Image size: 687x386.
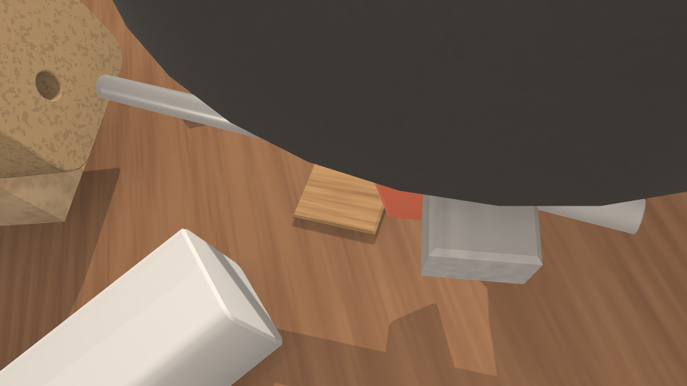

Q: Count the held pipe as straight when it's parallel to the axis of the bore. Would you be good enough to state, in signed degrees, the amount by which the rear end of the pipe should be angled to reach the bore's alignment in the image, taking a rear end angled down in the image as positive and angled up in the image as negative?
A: -17°
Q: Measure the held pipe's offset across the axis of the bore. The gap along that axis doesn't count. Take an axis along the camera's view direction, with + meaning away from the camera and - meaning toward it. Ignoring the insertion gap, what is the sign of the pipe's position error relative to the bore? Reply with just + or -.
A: +
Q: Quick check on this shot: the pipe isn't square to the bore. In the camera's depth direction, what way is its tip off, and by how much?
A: Away from the camera, 9°
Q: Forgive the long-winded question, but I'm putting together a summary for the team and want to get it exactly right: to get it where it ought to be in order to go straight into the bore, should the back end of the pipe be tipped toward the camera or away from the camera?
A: Away
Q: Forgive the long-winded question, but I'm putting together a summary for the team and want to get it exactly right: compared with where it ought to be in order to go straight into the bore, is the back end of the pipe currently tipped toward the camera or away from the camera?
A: Toward
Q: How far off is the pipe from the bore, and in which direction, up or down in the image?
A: 3.0 mm down
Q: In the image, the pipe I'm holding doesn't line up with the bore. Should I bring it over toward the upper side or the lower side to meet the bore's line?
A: upper
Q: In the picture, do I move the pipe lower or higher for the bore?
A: Move it higher in the picture.
